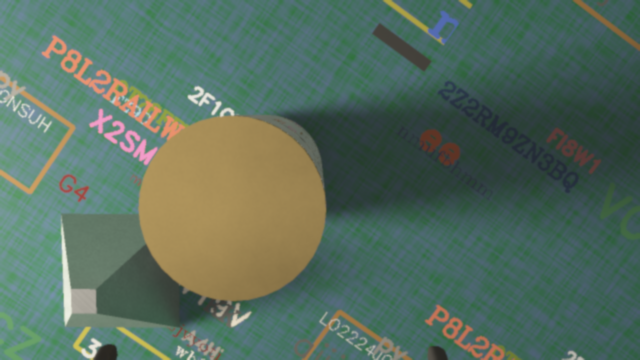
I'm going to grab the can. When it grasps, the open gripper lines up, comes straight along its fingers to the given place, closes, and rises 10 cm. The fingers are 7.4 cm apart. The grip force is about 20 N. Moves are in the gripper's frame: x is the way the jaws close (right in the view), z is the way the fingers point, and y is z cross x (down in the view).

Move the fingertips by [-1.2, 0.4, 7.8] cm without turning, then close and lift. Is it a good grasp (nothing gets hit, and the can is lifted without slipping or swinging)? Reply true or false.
true

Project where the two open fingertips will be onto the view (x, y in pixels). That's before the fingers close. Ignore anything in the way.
[146, 208] and [357, 209]

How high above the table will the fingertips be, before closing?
9.1 cm

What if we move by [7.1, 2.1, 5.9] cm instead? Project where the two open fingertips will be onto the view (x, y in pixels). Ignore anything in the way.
[385, 279] and [603, 281]

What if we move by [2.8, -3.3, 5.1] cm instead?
[251, 141] and [507, 143]
